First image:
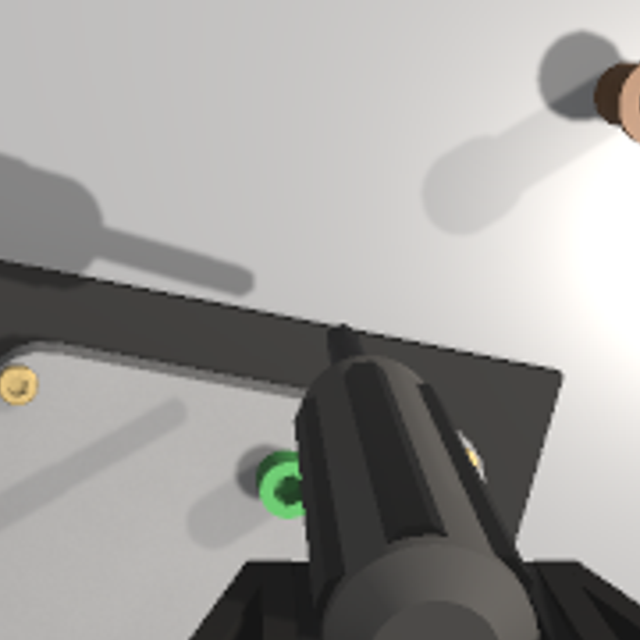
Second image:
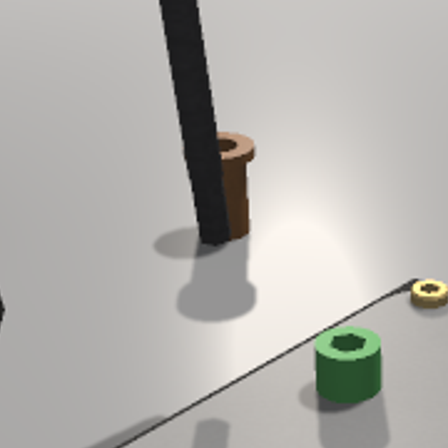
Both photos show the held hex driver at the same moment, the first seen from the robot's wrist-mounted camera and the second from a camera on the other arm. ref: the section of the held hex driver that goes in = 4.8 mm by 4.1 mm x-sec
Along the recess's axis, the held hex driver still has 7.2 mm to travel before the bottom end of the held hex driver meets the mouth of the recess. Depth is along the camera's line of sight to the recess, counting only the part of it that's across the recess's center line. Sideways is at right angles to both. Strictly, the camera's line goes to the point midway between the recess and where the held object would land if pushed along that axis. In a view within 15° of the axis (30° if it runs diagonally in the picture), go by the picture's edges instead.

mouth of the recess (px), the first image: [289, 490]
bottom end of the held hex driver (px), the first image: [342, 339]
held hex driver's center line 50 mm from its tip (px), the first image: [367, 427]
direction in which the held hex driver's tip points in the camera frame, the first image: [0.00, -0.36, 0.93]
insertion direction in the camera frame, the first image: [-0.10, -0.38, 0.92]
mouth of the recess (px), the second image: [347, 342]
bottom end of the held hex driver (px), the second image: [216, 238]
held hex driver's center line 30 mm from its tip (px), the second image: [184, 38]
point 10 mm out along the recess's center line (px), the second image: [346, 275]
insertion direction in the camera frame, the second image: [-0.01, 0.88, 0.48]
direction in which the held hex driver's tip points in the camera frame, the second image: [0.05, 0.83, 0.55]
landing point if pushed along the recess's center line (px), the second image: [219, 284]
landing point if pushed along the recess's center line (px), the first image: [334, 328]

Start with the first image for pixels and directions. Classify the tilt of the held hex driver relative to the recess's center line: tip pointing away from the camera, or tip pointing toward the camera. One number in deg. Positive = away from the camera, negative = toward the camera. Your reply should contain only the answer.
3.8

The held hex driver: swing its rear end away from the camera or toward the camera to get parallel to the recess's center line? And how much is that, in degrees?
away, 3.8°

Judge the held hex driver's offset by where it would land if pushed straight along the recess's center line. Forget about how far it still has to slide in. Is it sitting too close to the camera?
Yes

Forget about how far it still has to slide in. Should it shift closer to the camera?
No

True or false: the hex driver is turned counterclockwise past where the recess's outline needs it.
True

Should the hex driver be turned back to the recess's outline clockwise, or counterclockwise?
clockwise

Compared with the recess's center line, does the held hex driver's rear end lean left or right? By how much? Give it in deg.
left, 4.7°

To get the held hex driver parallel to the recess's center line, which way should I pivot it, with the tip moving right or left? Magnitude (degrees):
left, 4.7°

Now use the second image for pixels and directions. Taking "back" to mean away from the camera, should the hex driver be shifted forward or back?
forward

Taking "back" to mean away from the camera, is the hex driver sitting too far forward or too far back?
too far back

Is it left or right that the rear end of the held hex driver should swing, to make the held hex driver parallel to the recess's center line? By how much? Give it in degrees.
right, 4.1°

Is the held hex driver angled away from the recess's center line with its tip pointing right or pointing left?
right
